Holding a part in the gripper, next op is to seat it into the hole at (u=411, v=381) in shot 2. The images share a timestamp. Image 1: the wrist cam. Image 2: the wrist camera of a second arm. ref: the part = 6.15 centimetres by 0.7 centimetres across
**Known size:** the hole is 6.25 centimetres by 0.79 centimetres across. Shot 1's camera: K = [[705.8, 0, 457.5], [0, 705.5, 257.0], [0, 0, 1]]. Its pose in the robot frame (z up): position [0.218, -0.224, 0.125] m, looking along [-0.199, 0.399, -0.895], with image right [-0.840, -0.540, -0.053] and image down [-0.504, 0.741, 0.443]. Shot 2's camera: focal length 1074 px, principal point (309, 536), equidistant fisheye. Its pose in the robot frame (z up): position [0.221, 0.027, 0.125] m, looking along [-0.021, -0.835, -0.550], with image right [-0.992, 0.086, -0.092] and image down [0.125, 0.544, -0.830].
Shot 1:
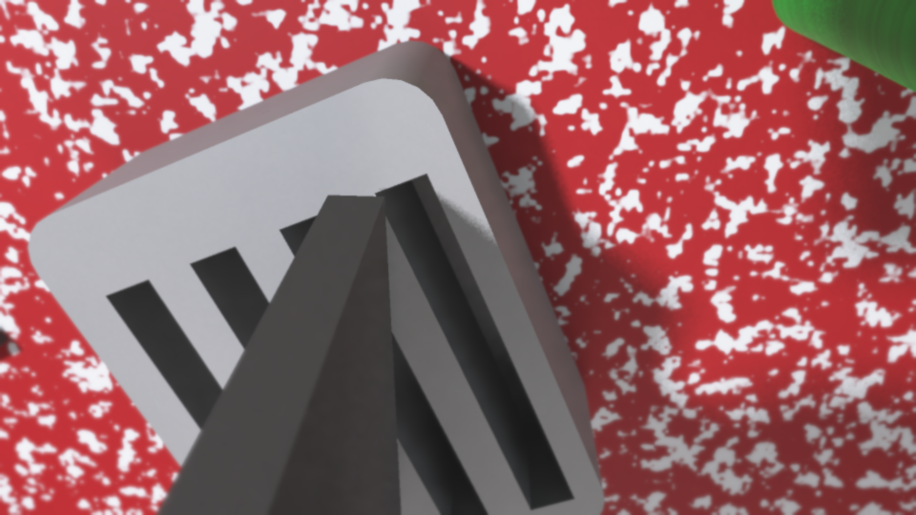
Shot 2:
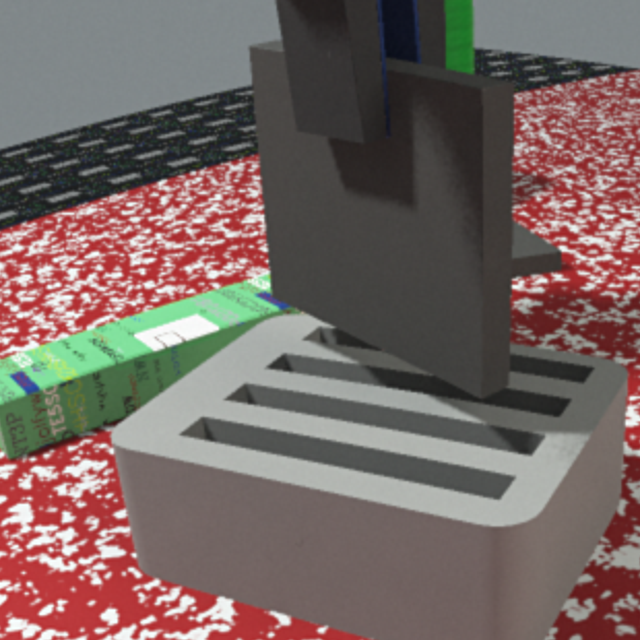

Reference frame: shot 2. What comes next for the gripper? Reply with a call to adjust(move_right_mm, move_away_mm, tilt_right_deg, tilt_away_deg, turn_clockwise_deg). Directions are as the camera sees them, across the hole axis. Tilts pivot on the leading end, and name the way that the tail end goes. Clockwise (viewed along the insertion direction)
adjust(5.6, -3.1, -2, 3, -23)
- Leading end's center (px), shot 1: (371, 390)
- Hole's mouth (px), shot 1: (396, 389)
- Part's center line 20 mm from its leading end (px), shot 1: (342, 501)
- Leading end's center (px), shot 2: (379, 337)
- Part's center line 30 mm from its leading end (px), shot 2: (373, 189)
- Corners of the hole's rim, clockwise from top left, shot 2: (264, 368), (284, 353), (572, 399), (559, 417)
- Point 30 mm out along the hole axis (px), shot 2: (403, 234)
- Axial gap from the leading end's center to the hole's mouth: 8.4 mm
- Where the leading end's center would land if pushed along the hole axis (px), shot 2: (382, 376)
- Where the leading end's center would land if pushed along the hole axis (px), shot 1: (379, 357)
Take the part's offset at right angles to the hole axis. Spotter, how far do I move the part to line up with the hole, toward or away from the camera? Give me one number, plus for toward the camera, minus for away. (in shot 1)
-5.3 mm
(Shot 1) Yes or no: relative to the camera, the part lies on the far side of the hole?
No
